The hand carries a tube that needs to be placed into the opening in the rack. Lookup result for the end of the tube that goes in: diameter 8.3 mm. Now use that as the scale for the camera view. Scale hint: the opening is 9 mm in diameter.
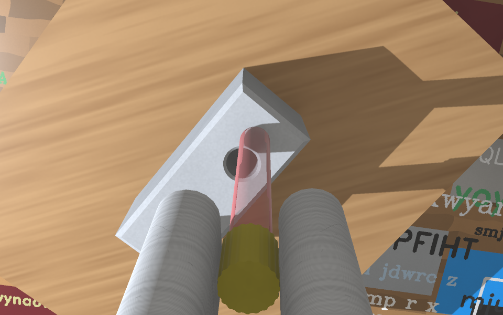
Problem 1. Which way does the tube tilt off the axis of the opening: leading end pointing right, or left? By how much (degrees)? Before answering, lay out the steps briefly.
Leading end at (254, 139)
50 mm back along its center line: (250, 232)
If it were straight, that would be at (257, 210)
The difference has a component of 6.3 px left
At about 5.29 px/mm, that's 6.3 / 5.29 = 1.2 mm
Its rear end leans asin(1.2 / 50) = 1° that way, so its leading end points right
Answer: Right, 1°
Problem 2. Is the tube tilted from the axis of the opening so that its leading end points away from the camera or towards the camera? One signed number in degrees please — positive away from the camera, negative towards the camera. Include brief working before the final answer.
Leading end at (254, 139)
50 mm back along its center line: (250, 232)
If it were straight, that would be at (257, 210)
The difference has a component of 23.4 px away from the camera
At about 4.89 px/mm, that's 23.4 / 4.89 = 4.8 mm
Its rear end leans asin(4.8 / 50) = 6° that way, so its leading end points towards the camera
Answer: -6
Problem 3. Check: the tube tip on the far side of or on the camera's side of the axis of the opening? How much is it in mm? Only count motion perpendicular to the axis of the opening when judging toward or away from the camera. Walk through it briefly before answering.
Leading end at (254, 139), opening at (242, 164)
Gap along the axis ≈ 0.5 mm
Pushed straight in, it lands at (254, 139)
Its miss has a component of 25.1 px towards the camera
Scale that way ≈ 3.46 px/mm
Offset = 25.1 / 3.46 = 7.3 mm
Answer: Camera's side, 7.3 mm
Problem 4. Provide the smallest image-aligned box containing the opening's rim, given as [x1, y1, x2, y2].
[226, 148, 258, 179]
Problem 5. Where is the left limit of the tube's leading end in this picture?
(241, 139)
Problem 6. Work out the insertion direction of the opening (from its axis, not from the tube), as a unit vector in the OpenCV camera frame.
[0.00, -0.29, 0.96]
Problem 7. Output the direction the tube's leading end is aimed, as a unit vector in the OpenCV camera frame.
[0.02, -0.38, 0.93]
